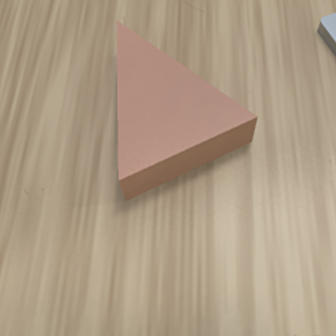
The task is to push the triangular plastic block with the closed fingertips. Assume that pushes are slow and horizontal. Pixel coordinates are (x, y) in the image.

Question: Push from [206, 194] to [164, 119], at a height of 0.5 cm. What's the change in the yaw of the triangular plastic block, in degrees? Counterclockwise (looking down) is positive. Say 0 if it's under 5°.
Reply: 0
